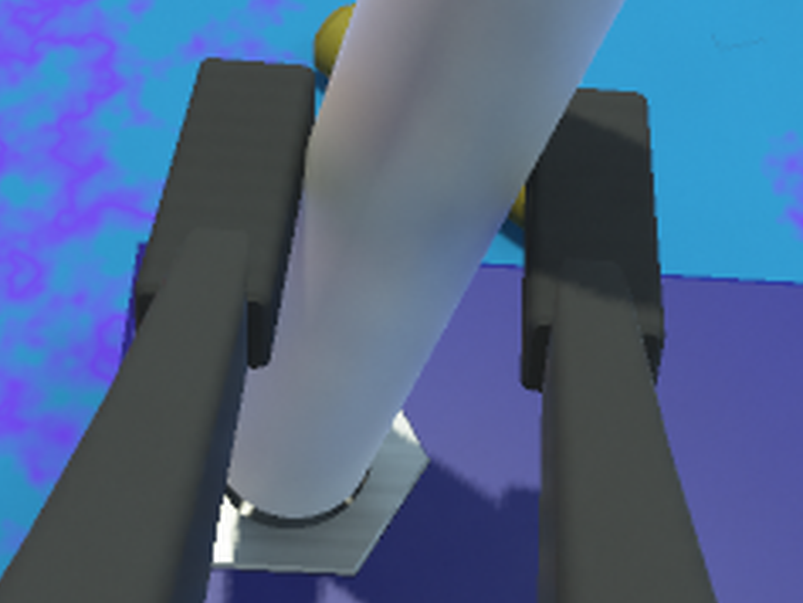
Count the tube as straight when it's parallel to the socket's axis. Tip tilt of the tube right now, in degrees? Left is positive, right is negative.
+8.9°

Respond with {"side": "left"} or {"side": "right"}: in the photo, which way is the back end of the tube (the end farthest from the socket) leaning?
{"side": "right"}
